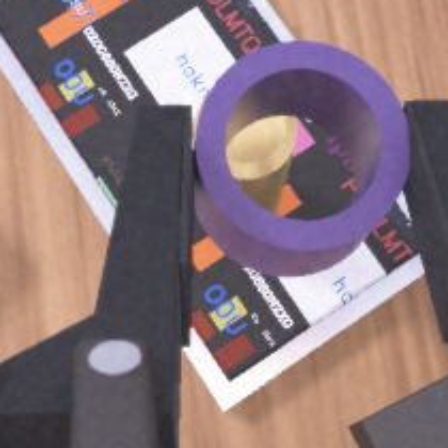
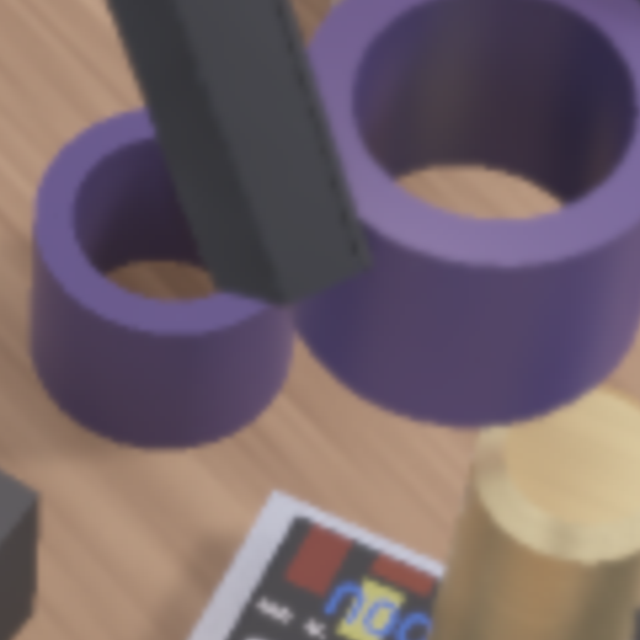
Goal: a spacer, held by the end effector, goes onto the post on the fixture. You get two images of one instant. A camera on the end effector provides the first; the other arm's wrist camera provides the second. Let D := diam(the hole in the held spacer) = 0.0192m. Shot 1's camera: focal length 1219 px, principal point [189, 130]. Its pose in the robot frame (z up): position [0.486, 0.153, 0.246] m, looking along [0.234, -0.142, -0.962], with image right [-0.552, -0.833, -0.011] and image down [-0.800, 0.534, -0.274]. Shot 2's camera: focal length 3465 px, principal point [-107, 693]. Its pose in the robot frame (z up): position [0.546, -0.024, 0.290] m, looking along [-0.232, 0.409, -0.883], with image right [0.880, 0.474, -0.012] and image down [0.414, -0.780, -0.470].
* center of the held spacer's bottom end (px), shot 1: [285, 182]
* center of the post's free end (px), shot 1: [246, 124]
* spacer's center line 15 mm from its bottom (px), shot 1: [298, 155]
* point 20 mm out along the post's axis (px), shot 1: [250, 83]
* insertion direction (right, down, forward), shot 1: [0.01, 0.27, 0.96]
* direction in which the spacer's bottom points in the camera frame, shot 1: [-0.03, 0.27, 0.96]
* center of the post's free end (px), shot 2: [584, 455]
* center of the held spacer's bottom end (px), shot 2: [463, 275]
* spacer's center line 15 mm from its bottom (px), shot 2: [485, 152]
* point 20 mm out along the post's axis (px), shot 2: [631, 302]
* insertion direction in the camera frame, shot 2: [0.01, 0.47, 0.88]
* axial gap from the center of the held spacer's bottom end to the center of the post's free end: 11.9 mm
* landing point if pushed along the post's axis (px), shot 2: [442, 366]
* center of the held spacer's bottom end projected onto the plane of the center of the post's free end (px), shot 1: [280, 201]

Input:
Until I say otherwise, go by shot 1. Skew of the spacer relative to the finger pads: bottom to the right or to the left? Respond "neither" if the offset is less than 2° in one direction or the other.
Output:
left

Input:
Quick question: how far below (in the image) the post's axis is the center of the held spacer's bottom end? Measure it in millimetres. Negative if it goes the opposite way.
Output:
11.8

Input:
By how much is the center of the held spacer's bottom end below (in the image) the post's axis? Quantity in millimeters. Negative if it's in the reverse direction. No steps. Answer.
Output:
11.8

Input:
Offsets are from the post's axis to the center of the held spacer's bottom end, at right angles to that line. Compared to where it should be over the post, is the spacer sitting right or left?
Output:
right

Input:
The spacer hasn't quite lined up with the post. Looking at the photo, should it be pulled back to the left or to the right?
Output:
It should be pulled back to the left.

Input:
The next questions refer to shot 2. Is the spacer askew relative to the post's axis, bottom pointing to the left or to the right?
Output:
right

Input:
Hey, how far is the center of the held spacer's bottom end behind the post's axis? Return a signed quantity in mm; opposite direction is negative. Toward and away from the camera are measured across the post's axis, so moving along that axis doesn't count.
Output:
4.7

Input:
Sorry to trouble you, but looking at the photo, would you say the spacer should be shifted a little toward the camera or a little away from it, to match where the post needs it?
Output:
toward

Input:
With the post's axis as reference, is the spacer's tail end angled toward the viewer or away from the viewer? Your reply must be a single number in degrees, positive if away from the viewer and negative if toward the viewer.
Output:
-1.5
